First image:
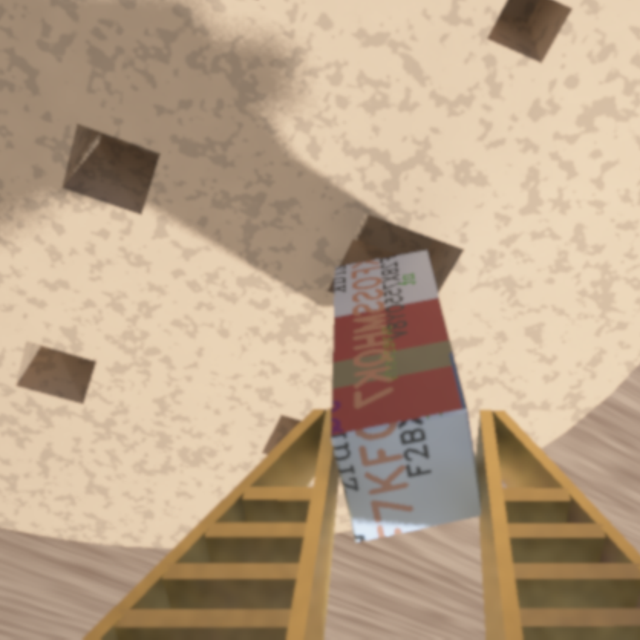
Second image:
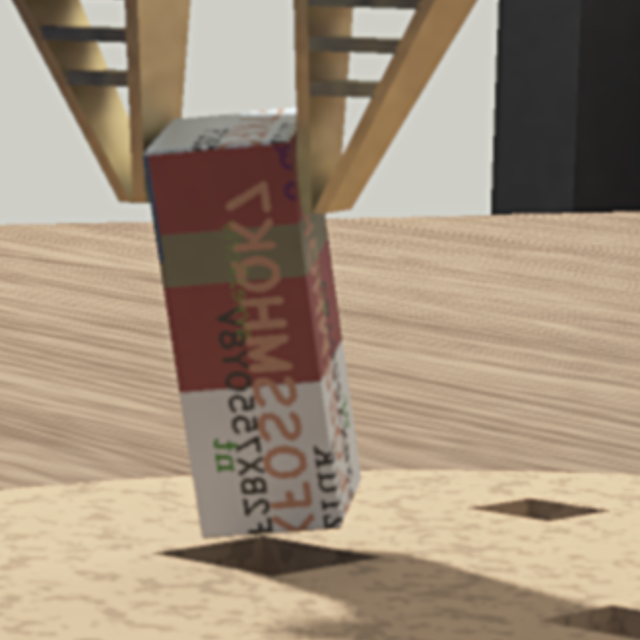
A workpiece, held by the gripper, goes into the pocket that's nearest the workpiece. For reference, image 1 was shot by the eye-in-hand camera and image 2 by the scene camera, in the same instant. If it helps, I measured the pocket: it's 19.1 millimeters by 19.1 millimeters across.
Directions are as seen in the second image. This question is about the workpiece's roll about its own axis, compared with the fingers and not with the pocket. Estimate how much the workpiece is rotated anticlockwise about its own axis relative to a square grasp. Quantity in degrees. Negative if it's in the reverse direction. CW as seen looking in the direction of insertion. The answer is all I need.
10

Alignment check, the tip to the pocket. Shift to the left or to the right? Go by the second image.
left

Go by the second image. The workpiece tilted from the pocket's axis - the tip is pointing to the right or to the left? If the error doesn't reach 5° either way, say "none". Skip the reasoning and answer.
right

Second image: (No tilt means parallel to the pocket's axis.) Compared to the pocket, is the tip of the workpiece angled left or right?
Right.

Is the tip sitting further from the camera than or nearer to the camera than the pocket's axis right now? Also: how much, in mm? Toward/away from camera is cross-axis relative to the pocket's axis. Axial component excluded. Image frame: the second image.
further, 2.0 mm

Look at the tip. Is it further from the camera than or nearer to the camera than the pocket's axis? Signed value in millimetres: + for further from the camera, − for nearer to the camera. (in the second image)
2.0

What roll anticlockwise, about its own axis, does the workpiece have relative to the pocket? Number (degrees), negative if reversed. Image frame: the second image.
32

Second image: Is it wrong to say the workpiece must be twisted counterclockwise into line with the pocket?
Yes

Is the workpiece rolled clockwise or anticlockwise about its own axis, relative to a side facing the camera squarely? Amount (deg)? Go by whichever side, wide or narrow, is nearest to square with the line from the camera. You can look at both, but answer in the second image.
clockwise, 12°

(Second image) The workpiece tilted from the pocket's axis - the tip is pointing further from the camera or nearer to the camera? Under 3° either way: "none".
further
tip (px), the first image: (388, 298)
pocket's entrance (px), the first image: (394, 270)
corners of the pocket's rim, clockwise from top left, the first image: (365, 213), (464, 249), (420, 322), (327, 291)
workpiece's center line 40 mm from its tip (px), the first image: (406, 448)
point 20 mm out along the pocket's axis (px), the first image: (390, 349)
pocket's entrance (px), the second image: (267, 555)
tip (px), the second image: (283, 510)
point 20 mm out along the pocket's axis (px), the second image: (272, 383)
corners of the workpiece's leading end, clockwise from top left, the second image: (227, 491), (361, 481), (341, 529), (201, 540)
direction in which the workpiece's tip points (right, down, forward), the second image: [0.11, 0.94, 0.32]
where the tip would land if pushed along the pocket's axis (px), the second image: (282, 552)
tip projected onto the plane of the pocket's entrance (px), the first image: (389, 280)

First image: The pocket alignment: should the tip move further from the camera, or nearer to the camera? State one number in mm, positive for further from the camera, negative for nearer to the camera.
-2.4

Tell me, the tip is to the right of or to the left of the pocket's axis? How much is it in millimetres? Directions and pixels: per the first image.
left, 0.8 mm

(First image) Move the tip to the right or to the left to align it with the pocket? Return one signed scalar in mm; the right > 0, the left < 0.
0.8
